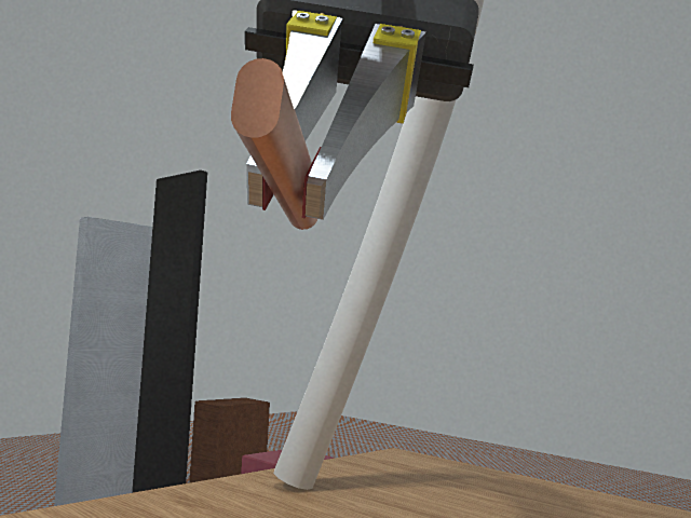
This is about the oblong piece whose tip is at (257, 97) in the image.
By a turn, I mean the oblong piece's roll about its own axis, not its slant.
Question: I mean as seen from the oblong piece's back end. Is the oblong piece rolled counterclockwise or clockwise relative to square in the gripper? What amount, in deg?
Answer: clockwise, 6 degrees
